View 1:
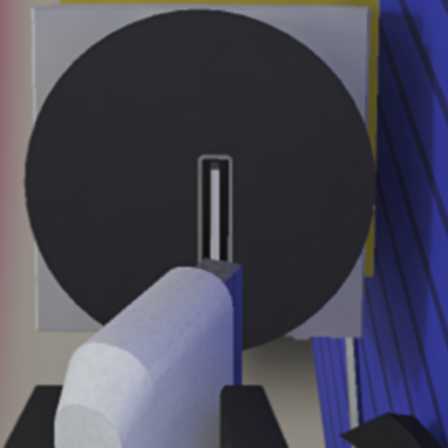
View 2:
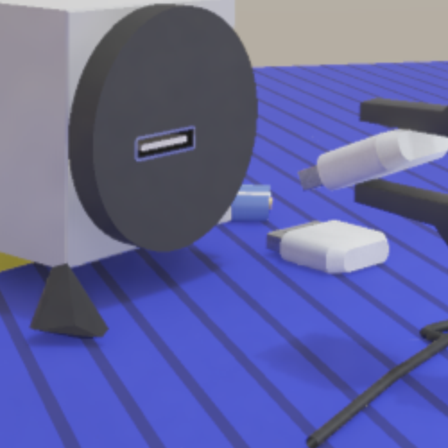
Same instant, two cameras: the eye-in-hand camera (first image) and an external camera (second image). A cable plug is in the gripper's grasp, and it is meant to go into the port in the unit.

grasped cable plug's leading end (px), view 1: [223, 349]
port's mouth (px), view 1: [215, 216]
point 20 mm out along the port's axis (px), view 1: [216, 239]
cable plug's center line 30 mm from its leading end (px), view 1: [147, 443]
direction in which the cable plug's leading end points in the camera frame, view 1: [0.44, -0.11, 0.89]
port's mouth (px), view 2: [166, 143]
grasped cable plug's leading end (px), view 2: [328, 174]
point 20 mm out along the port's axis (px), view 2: [202, 150]
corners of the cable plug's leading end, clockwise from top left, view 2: [296, 171], [353, 157], [359, 176], [303, 191]
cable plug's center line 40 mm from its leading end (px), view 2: [410, 146]
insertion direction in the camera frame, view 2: [-0.77, -0.06, 0.63]
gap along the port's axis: 83 mm
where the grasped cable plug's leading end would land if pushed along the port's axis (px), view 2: [166, 143]
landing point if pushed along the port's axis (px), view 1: [215, 216]

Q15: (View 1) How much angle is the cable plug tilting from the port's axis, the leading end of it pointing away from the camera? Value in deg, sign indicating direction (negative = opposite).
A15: -1

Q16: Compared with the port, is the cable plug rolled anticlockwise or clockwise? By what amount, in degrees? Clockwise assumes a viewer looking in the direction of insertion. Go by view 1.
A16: 0°

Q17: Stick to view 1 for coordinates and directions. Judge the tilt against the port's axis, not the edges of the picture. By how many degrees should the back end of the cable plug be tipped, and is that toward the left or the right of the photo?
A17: 24°, toward the right.

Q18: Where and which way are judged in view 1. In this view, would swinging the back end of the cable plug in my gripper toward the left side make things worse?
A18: Yes
